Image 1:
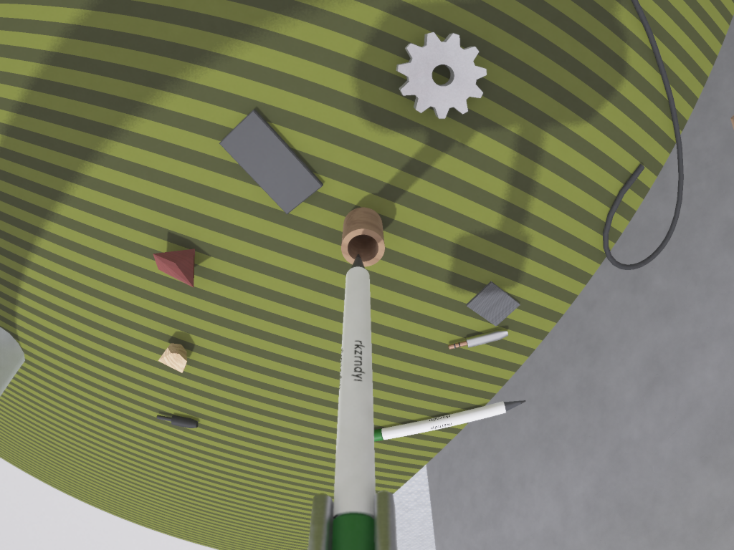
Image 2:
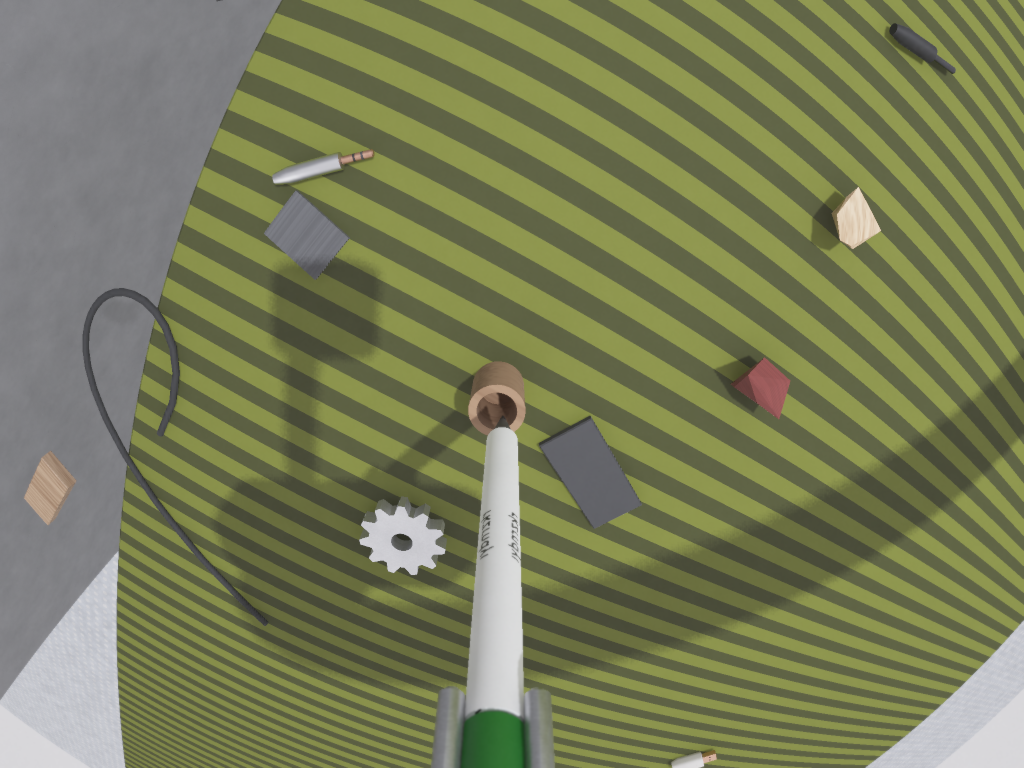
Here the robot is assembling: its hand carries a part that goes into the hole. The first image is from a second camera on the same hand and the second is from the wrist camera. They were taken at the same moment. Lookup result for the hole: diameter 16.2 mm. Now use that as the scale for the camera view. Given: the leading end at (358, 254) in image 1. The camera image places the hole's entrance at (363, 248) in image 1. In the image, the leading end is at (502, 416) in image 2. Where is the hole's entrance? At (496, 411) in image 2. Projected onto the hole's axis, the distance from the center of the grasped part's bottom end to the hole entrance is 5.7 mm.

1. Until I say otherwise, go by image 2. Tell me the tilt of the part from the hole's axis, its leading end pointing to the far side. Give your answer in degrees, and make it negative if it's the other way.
0
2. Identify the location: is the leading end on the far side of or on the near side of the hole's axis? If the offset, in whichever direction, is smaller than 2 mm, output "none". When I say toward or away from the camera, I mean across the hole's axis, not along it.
none
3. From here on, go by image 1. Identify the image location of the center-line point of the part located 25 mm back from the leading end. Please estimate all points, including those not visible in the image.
(357, 282)
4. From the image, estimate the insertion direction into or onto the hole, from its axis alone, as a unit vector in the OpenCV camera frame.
[-0.01, -0.55, 0.84]
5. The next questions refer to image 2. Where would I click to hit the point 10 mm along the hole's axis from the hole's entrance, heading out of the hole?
(496, 422)
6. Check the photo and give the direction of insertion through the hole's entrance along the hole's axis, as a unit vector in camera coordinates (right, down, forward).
[0.00, -0.36, 0.93]
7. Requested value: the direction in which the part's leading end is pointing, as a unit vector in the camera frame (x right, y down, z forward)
[0.00, -0.37, 0.93]
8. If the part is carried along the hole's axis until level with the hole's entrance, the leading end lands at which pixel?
(503, 410)
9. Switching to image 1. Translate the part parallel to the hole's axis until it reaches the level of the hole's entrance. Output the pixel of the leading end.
(358, 249)
